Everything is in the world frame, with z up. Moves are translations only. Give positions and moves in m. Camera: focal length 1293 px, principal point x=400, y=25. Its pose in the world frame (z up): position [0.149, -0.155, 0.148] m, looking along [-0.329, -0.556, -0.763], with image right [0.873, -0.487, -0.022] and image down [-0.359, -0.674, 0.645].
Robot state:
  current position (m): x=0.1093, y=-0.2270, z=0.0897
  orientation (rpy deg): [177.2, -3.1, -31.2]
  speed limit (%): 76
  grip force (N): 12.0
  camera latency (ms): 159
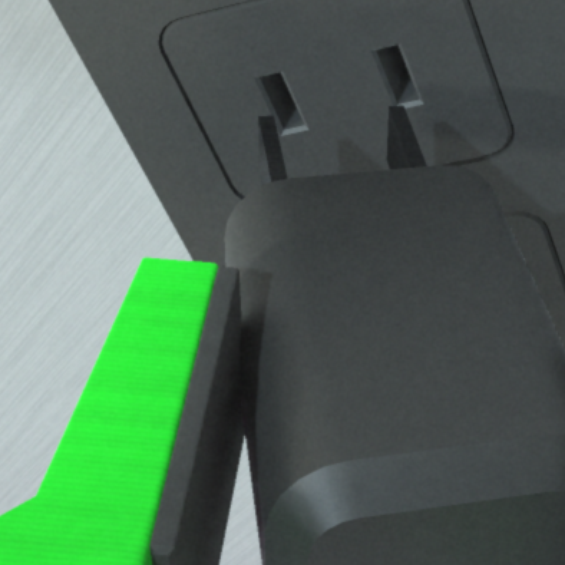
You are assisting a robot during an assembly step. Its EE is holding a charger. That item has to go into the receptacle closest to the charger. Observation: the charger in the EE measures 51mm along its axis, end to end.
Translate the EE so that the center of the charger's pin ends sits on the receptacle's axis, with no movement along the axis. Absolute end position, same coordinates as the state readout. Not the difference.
x=0.1092, y=-0.2272, z=0.0897
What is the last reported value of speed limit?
76%
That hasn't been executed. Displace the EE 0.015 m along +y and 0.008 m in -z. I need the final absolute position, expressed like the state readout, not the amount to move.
x=0.1093, y=-0.2120, z=0.0817
